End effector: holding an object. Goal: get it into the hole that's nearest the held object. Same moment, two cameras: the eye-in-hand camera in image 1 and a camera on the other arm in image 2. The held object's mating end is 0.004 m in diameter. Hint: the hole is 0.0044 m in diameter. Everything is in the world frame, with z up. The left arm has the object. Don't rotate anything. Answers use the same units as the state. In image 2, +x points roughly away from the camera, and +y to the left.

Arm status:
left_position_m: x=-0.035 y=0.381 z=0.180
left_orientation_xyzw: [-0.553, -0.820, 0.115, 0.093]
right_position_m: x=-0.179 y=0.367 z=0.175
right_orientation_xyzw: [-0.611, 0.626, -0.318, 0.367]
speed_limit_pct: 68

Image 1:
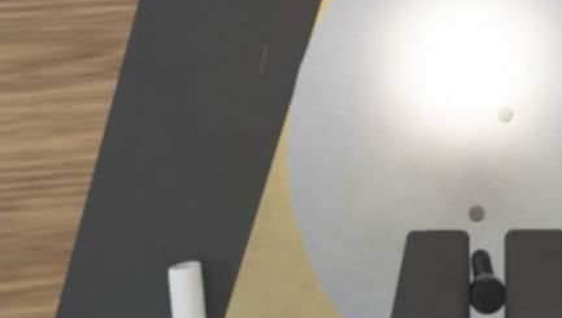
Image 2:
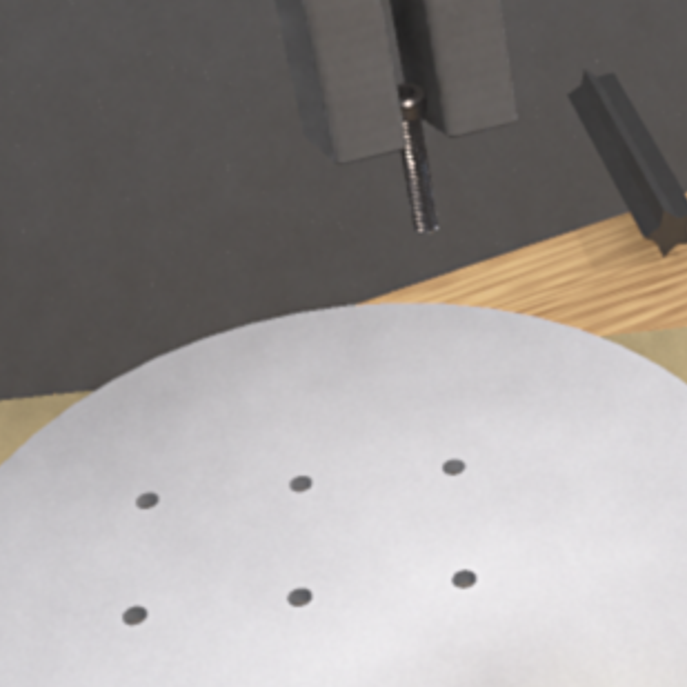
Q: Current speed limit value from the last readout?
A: 68%
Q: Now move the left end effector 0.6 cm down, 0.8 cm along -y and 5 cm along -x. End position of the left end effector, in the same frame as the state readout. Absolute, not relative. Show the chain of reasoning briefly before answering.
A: Now at x=-0.035 y=0.381 z=0.180
Move by x=-0.050 y=-0.008 z=-0.006
x: -0.035 - 0.050 = -0.085
y: 0.381 - 0.008 = 0.373
z: 0.180 - 0.006 = 0.174
Answer: x=-0.085 y=0.373 z=0.174
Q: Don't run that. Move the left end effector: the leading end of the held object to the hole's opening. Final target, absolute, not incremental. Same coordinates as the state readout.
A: x=-0.033 y=0.382 z=0.126
